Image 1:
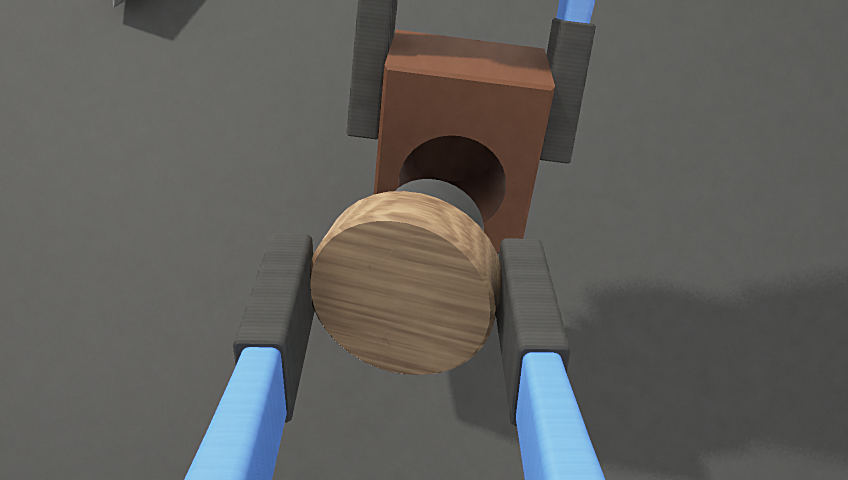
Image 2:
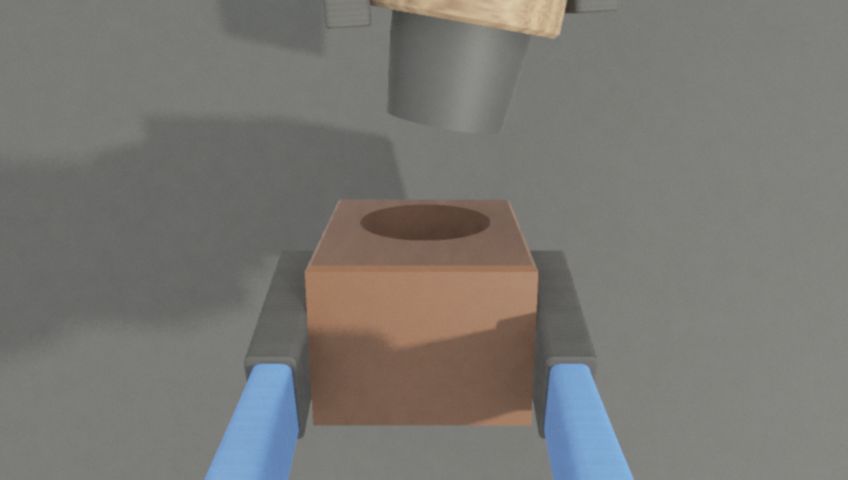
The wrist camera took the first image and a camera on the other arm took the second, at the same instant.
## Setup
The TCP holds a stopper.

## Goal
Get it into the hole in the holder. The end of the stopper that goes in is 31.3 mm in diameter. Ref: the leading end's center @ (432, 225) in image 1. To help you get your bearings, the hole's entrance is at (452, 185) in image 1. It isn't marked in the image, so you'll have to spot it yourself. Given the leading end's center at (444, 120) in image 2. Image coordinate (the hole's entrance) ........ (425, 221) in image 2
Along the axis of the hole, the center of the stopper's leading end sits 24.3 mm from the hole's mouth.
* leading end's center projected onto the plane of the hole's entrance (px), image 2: (444, 220)
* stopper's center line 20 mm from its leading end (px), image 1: (414, 265)
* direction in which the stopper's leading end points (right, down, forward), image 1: [0.22, -0.49, 0.84]
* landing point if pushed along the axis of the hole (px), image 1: (436, 184)
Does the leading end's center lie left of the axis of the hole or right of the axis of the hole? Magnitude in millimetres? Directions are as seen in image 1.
5 mm left
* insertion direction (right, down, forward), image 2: [0.00, 0.96, 0.30]
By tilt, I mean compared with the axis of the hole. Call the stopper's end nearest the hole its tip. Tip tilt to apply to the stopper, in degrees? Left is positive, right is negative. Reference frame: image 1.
+9.9°
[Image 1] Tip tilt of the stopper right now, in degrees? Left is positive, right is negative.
-9.9°
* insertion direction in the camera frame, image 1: [0.05, -0.51, 0.86]
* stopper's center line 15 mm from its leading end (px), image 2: (456, 55)
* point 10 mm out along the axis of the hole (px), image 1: (451, 201)
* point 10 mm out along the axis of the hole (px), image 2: (425, 180)
